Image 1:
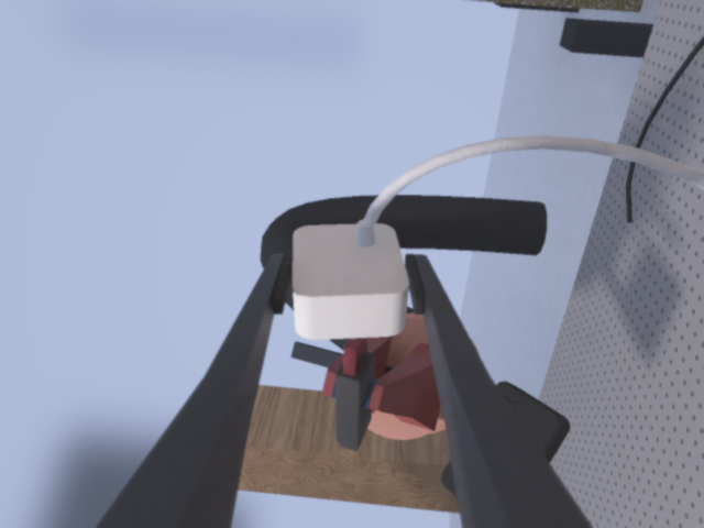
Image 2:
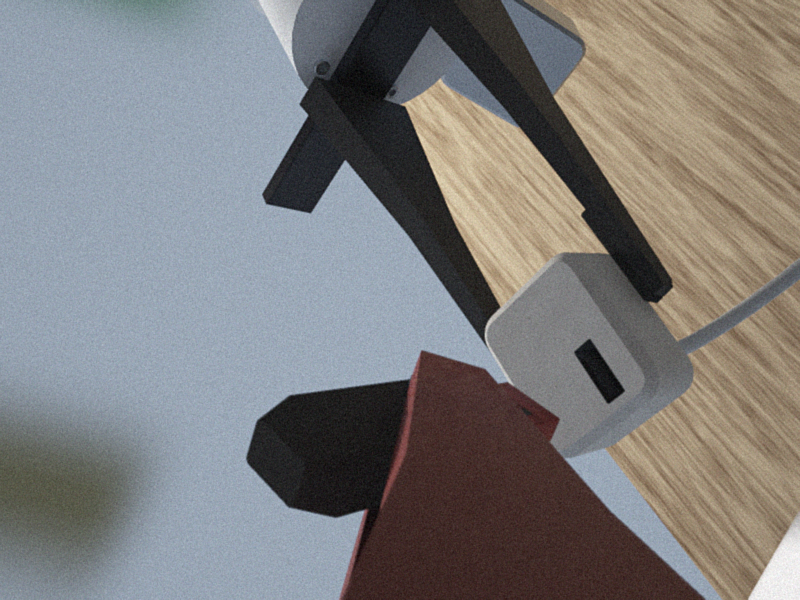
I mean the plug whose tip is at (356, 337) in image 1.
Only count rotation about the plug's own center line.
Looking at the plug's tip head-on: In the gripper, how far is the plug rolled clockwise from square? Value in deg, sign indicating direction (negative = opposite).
0
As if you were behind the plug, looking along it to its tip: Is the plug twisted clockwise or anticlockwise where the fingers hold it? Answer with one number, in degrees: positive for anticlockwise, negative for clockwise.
0
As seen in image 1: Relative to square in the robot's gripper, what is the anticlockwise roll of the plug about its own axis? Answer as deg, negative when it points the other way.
0
